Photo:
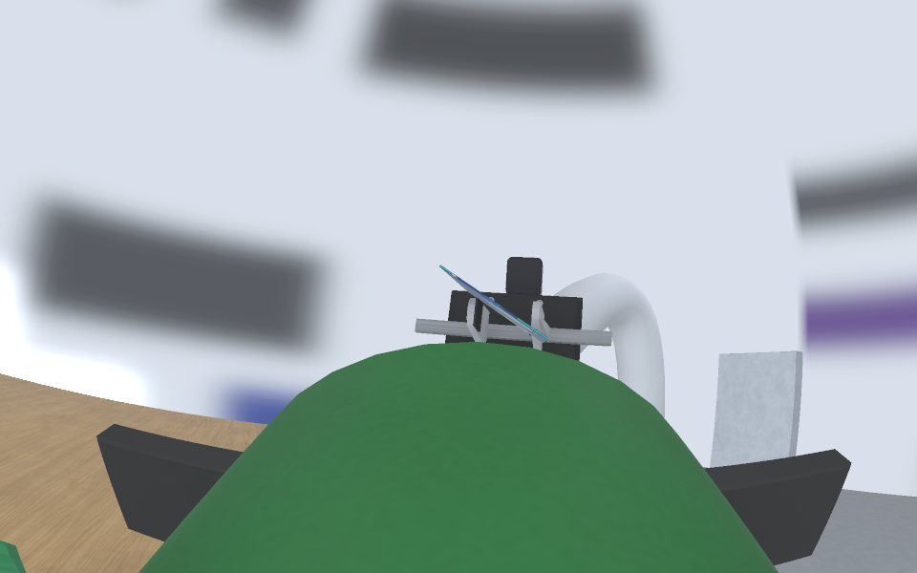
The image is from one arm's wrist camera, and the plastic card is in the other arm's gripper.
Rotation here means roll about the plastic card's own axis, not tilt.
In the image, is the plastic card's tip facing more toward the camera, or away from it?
Toward
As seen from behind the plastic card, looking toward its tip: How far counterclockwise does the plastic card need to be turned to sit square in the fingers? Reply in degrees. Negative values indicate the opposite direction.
-30.3
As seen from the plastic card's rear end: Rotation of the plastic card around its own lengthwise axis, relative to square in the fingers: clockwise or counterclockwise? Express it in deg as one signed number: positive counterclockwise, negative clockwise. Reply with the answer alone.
30.3
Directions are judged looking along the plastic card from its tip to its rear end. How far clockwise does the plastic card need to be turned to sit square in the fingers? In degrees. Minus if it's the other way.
-30.3
